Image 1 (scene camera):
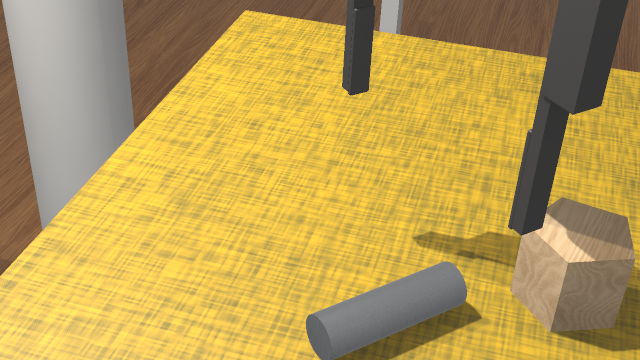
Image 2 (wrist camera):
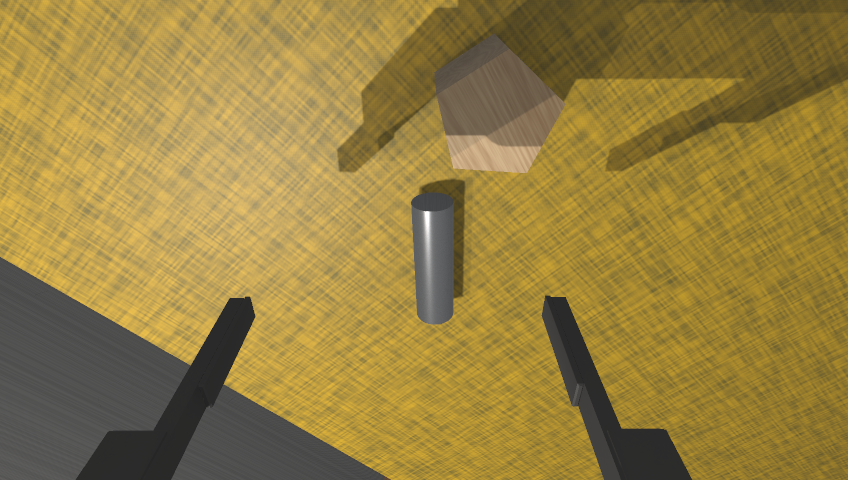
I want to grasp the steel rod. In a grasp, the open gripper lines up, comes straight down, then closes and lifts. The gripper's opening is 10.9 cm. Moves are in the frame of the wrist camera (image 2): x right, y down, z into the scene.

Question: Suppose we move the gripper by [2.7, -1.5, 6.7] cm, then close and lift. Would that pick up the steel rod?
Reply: Yes.

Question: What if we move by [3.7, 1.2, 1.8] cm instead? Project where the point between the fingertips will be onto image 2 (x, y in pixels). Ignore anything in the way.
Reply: [490, 327]

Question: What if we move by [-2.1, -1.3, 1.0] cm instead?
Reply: [346, 269]
